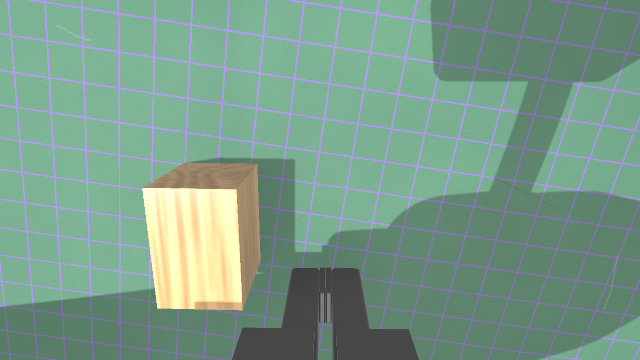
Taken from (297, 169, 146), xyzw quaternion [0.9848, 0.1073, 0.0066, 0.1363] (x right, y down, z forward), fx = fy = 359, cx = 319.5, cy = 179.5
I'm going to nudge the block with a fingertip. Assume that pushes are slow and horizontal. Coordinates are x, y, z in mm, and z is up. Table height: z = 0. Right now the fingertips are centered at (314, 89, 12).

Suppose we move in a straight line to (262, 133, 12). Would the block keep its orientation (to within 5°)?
No.
